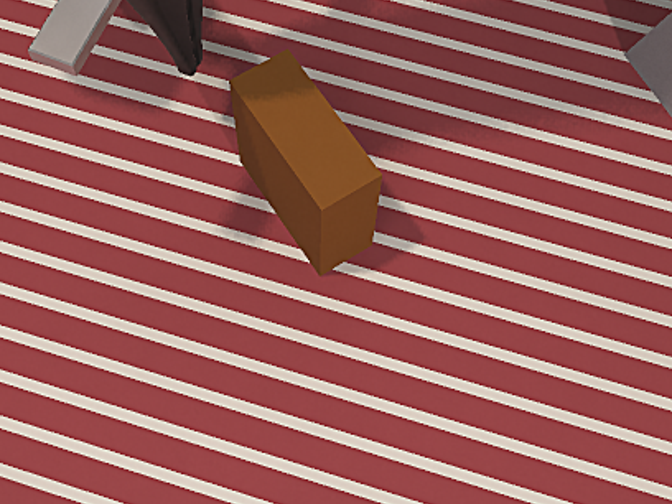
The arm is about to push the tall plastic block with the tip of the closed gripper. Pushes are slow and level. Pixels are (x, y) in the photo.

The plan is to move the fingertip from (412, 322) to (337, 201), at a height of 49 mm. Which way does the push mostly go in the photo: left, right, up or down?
up

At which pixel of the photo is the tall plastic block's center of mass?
(304, 167)

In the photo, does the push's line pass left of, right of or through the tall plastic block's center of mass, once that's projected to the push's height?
Through it

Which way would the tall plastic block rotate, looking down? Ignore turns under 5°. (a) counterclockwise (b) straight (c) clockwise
b
